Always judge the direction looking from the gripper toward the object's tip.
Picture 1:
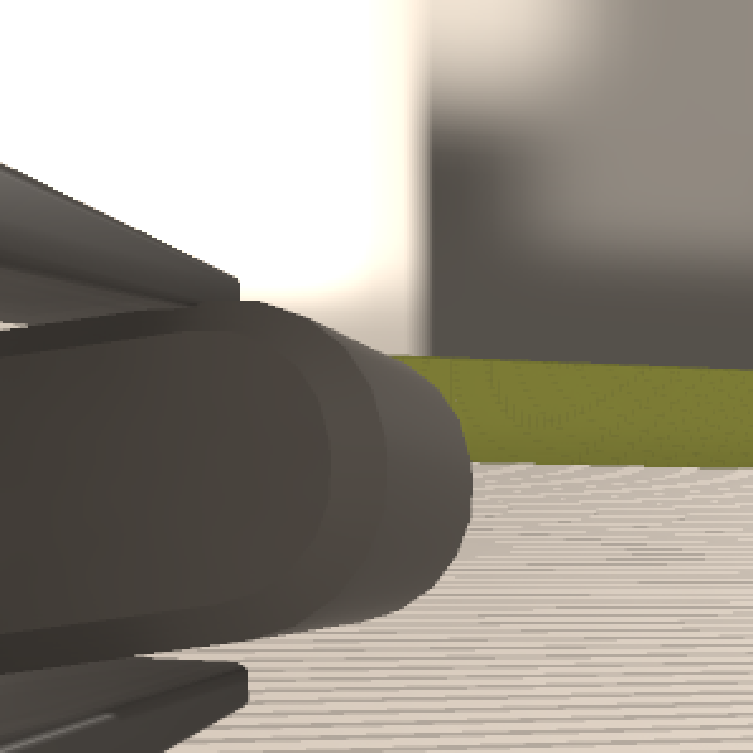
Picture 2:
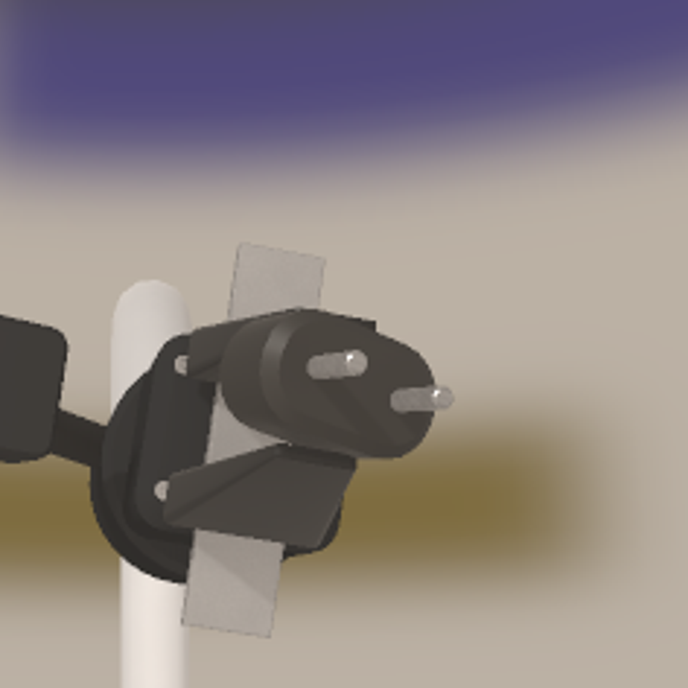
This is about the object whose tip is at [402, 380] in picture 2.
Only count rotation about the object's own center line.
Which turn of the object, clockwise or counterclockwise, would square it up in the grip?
Clockwise
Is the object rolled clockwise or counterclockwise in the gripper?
Counterclockwise
